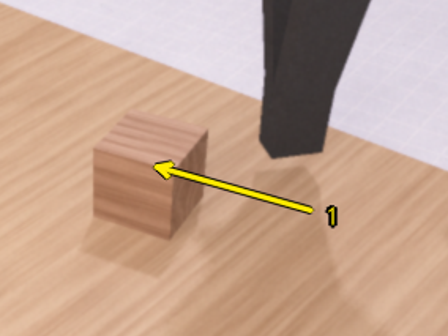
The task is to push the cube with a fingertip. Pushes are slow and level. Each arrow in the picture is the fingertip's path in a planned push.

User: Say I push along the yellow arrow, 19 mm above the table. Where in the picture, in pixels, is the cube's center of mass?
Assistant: (150, 173)

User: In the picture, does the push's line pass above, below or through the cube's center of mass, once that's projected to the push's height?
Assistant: Through it

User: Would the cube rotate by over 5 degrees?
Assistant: No
